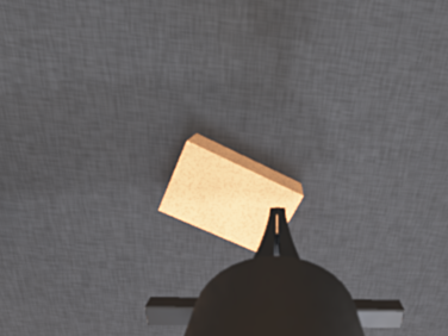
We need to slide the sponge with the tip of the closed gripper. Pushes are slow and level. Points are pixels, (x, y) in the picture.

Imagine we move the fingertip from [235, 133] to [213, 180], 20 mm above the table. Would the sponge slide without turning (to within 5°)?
No
